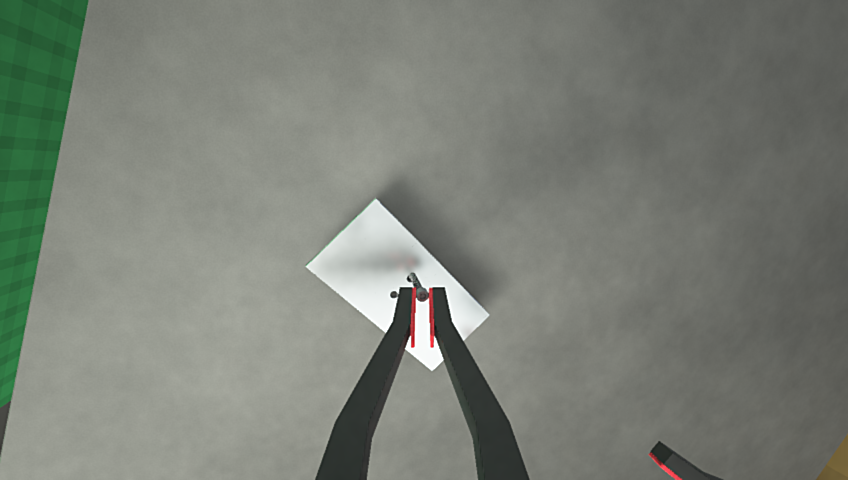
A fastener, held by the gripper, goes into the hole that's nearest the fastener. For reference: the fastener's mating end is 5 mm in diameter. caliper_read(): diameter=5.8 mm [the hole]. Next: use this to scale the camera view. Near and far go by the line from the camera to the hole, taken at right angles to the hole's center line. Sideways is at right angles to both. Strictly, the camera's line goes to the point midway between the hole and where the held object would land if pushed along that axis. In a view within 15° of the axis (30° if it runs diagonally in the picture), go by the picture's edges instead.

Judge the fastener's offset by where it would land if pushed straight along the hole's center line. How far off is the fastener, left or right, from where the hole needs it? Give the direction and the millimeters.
2.0 mm right
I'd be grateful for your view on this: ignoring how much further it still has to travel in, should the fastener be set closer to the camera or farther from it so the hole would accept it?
farther
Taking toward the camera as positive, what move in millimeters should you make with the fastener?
-3.4 mm
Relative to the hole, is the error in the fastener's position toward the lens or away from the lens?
Toward the lens
